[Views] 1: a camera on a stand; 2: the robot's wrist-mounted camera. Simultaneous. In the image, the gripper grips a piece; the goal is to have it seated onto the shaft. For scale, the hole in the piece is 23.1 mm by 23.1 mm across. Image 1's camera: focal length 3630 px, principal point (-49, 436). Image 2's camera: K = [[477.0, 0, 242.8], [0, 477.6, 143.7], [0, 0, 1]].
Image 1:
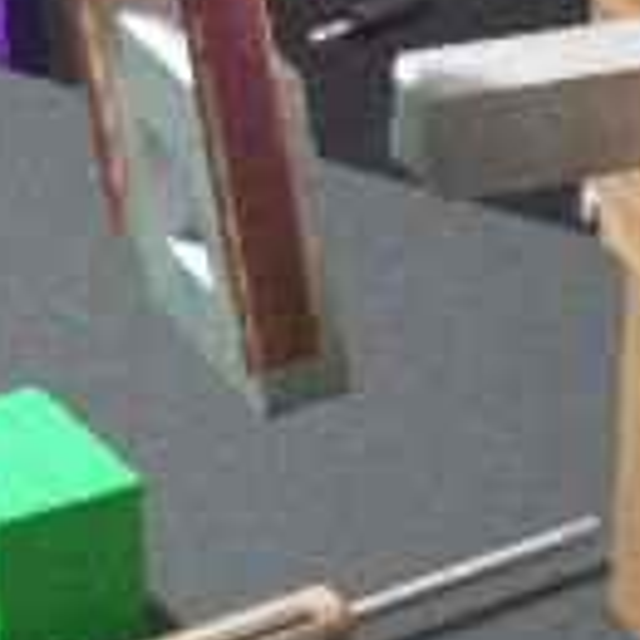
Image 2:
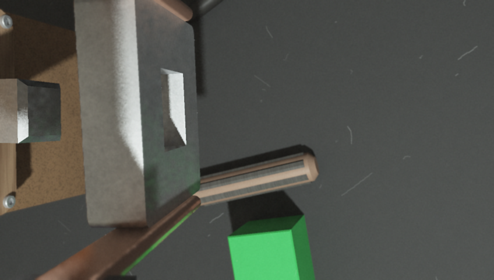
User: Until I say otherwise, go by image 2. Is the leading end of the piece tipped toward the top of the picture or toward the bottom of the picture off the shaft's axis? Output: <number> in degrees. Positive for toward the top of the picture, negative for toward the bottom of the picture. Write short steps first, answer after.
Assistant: Leading end at (125, 111)
10 mm back along its center line: (157, 110)
If it were straight, that would be at (155, 111)
The difference has a component of 1.2 px toward the top of the picture
At about 3.36 px/mm, that's 1.2 / 3.36 = 0.4 mm
Its back end leans asin(0.4 / 10) = 2° that way, so its leading end points toward the bottom of the picture
Final answer: -2
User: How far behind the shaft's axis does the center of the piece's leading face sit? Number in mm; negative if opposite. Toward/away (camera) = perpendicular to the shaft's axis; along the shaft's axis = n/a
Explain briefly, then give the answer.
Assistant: Image 2: leading end at (125, 111), shaft at (45, 111)
Image 1: leading end at (261, 173), shaft at (409, 129)
Let g be the gap along the axis, d the offset away from image 2's camera, and s the offset downward in image 2
s ≈ 0.0 mm
In image 2 it looks 22.5 mm out along the axis: 0.77 g + 0.63 d = 22.5
In image 1 it looks 3.4 mm across the axis (down is positive): 0.91 d - 0.42 s = 3.4
Solving: g = 26.2 mm, d = 3.7 mm
Final answer: 3.7
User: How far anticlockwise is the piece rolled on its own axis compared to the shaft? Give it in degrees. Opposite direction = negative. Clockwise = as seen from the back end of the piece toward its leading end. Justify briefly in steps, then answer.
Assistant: Across its leading end, its midline runs from (120, 14) to (130, 206)
Matched to the shaft, that would run from (121, 15) to (129, 206)
So it's rolled about 2° anticlockwise
Final answer: 2
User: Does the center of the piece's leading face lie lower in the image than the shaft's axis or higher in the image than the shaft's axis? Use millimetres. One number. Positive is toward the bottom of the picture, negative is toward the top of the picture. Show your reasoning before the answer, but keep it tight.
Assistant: Leading end at (125, 111), shaft at (45, 111)
Gap along the axis ≈ 26.0 mm
Pushed straight on, it lands at (53, 111)
Its miss has a component of 0.0 px toward the bottom of the picture
Scale that way ≈ 3.18 px/mm
Offset = 0.0 / 3.18 = 0.0 mm
Final answer: 0.0
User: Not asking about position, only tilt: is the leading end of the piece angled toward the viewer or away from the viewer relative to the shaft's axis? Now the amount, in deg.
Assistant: Toward, 9 deg
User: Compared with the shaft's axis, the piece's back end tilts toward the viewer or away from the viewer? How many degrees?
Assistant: Away, 9 deg
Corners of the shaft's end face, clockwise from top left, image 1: (393, 71), (427, 105), (425, 188), (391, 153)
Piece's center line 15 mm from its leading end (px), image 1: (177, 201)
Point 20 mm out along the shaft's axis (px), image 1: (295, 147)
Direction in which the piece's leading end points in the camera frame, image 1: [0.93, -0.31, 0.17]
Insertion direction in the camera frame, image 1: [0.96, -0.16, 0.21]
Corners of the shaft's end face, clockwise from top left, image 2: (27, 85), (60, 89), (61, 134), (28, 136)
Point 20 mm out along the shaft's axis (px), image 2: (101, 111)
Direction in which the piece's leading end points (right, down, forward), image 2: [-0.99, 0.03, 0.14]
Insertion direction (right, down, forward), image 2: [-0.96, -0.02, 0.29]
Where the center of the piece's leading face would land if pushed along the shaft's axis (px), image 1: (409, 150)
